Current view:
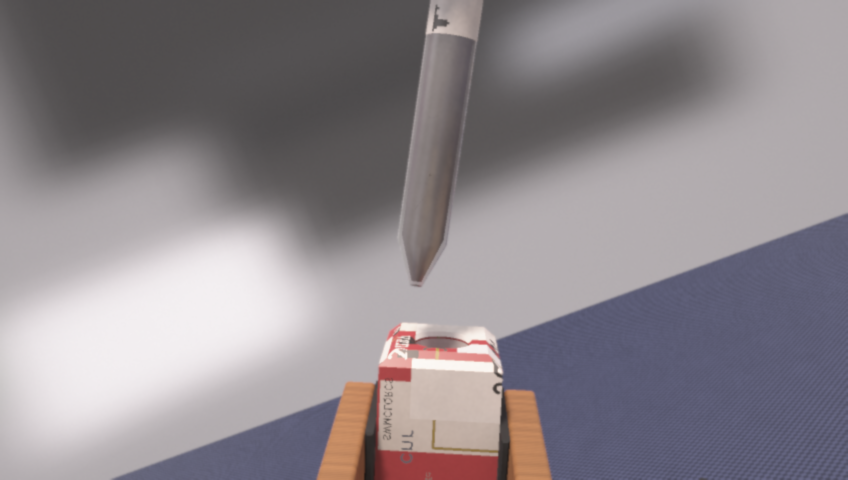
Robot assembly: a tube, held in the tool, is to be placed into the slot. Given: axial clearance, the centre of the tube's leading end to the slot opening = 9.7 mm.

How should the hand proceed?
Tilt the tube's tail end 6 degrees to the left and 3 degrees nearer to the camera, pivoting on its tip. Shift the tube 4.9 mm to the right and 1.5 mm further from the camera. Then guide it straight in.
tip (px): (415, 285)
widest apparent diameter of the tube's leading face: 12 px
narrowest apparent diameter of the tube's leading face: 2 px
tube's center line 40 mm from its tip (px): (450, 47)
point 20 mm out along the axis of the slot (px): (447, 225)
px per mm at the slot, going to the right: 5.8
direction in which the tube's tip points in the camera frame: [-0.14, 0.99, 0.09]
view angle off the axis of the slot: 74 degrees
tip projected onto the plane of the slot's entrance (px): (413, 340)
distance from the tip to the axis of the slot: 5.1 mm
